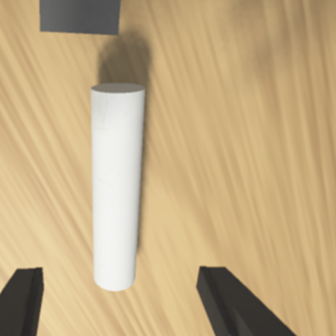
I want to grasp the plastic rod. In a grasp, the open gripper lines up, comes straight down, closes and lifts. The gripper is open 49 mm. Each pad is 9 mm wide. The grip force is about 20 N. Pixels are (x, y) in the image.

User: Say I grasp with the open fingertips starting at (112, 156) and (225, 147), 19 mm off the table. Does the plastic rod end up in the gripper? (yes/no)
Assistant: no
